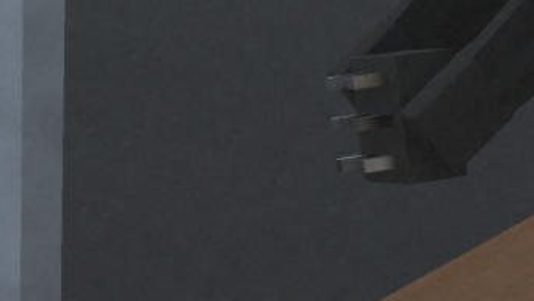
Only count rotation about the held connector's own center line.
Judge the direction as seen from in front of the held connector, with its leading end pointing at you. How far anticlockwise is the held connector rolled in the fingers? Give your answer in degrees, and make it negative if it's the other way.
18

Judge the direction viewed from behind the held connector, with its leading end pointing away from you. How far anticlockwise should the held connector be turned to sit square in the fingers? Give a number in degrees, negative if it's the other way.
18

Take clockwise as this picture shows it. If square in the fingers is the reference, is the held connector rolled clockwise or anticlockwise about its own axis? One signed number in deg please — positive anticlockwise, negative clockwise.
18

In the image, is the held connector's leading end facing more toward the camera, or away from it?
toward

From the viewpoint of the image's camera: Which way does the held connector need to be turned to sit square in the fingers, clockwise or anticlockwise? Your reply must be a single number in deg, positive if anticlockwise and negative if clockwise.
-18
